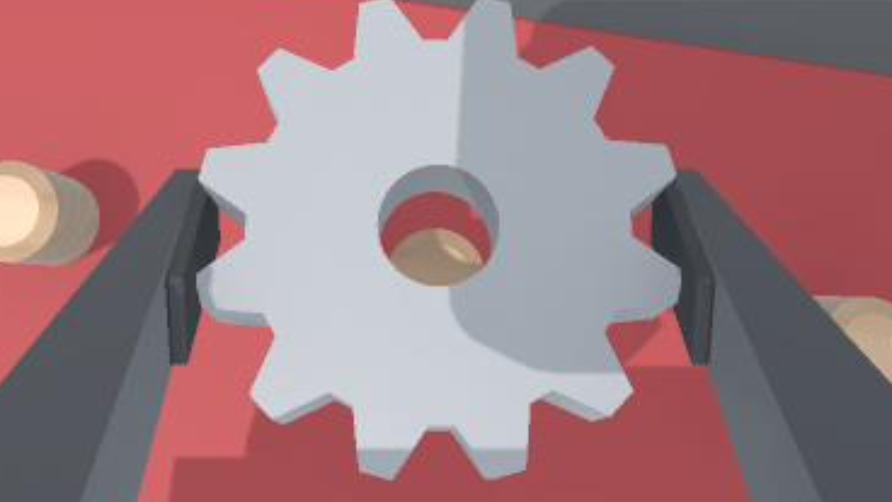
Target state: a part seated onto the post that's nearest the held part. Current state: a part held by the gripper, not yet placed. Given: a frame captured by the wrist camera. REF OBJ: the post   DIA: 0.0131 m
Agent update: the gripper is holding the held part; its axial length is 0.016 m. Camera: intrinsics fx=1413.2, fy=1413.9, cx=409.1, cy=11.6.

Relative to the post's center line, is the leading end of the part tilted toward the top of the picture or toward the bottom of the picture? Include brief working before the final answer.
Leading end at (435, 246)
10 mm back along its center line: (437, 233)
If it were straight, that would be at (436, 244)
The difference has a component of 11.2 px toward the top of the picture
At about 8.92 px/mm, that's 11.2 / 8.92 = 1.3 mm
Its tail end leans asin(1.3 / 10) = 7° that way, so its leading end points toward the bottom of the picture
=> Down

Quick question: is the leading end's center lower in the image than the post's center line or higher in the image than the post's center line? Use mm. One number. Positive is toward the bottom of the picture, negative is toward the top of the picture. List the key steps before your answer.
Leading end at (435, 246), post at (435, 279)
Gap along the axis ≈ 12.3 mm
Pushed straight on, it lands at (433, 249)
Its miss has a component of 30.2 px toward the top of the picture
Scale that way ≈ 7.9 px/mm
Offset = 30.2 / 7.9 = 3.8 mm
=> -3.8

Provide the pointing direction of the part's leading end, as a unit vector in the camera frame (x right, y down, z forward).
[-0.01, 0.31, 0.95]
